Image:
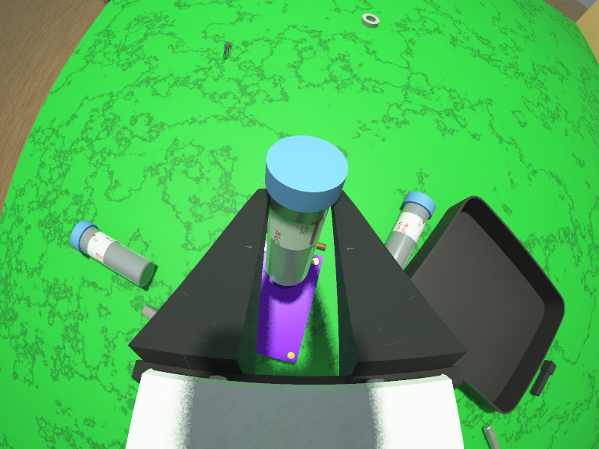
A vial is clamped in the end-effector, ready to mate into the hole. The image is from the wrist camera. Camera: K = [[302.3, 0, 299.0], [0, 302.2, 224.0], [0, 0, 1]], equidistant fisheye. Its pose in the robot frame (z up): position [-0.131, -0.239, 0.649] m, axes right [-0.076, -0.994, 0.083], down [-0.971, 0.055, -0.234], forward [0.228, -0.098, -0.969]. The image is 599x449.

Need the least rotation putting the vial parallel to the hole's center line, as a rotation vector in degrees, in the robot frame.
[-4, -21, 0]
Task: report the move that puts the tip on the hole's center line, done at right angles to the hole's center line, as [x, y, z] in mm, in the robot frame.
[1.1, -0.1, 0.0]
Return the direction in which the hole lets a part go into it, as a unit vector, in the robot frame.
[0.00, 0.00, -1.00]
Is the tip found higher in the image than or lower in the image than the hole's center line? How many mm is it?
lower, 1.1 mm
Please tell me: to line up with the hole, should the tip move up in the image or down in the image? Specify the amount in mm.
up, 1.1 mm
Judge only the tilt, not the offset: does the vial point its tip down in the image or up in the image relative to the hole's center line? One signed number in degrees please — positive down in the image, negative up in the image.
21.6
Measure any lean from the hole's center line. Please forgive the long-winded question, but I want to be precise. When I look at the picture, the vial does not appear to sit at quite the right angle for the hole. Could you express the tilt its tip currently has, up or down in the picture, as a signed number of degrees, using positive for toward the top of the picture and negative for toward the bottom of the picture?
-21.6°
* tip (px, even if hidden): [286, 267]
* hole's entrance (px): [284, 271]
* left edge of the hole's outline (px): [266, 271]
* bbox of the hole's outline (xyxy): [266, 254, 301, 288]
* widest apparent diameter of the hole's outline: 35 px
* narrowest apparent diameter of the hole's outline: 34 px
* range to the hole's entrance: 23.4 cm
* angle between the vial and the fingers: 78.3 degrees
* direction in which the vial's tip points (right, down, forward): [-0.12, 0.57, 0.81]
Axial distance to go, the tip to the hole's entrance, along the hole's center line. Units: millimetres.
Hard to tell from nearly end-on: roughly 37 to 62 mm. A side view would settle it.
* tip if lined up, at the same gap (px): [286, 265]
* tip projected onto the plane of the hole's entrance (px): [284, 272]
